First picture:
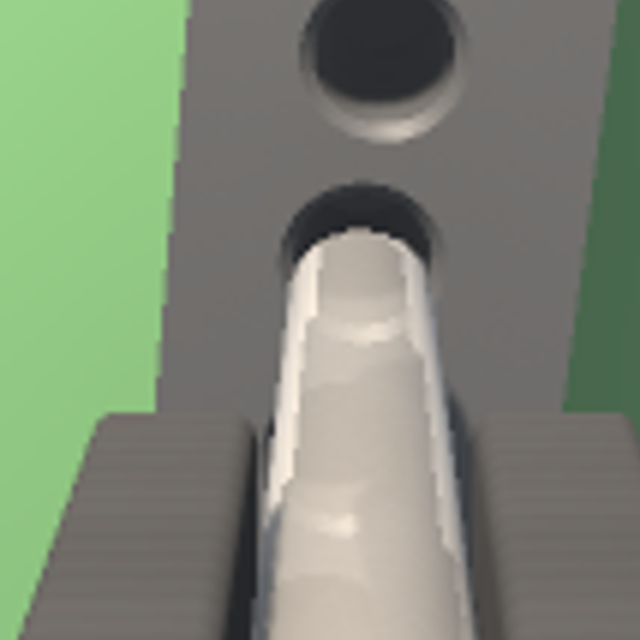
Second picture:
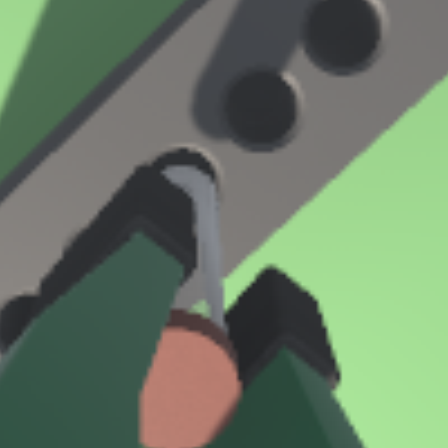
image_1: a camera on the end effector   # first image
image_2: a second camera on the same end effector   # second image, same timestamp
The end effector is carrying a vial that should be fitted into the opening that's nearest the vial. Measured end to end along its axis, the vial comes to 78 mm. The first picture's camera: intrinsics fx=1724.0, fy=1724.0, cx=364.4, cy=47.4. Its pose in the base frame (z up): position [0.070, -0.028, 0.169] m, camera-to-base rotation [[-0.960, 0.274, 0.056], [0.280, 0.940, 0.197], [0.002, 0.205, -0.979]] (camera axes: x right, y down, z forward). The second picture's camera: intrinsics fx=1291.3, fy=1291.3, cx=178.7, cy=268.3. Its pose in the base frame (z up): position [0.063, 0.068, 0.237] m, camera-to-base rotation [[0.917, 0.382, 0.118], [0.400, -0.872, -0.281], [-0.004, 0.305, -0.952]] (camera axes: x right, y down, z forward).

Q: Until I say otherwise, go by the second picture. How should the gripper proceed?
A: It's lined up and straight, so push it straight in.
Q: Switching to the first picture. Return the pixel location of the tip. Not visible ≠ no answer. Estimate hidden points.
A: [360, 295]
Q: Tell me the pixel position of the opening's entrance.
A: [362, 263]
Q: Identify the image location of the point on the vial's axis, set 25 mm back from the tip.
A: [361, 416]
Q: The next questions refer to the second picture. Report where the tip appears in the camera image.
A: [182, 199]
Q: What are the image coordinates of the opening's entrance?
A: [182, 185]
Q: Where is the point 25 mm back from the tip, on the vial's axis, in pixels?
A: [180, 244]
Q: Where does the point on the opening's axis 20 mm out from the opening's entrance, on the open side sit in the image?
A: [181, 216]
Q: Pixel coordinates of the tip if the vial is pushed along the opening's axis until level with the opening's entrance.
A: [182, 186]
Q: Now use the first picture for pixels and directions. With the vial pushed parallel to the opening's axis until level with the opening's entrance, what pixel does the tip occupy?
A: [360, 262]
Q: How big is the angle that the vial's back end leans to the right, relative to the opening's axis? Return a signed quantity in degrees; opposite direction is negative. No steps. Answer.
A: 0
